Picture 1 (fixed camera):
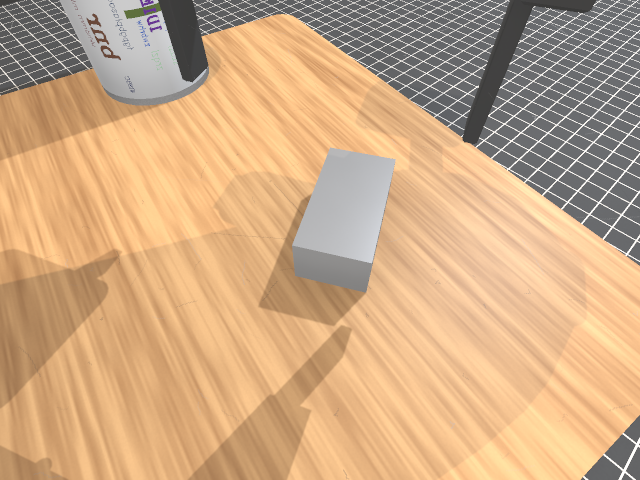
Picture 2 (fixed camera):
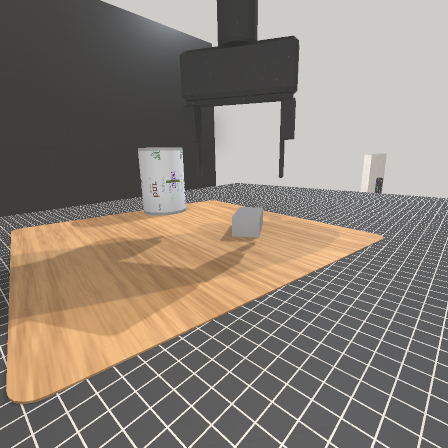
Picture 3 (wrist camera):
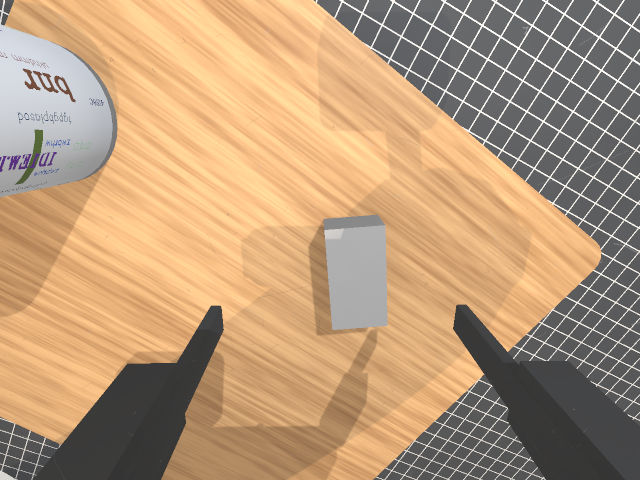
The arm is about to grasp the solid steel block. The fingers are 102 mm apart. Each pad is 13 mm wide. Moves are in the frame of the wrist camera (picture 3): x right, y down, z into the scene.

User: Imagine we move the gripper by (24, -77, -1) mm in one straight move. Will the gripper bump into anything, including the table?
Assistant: No

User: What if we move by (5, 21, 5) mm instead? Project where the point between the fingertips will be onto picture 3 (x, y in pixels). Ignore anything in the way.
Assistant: (348, 359)

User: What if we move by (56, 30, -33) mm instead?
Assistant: (505, 424)
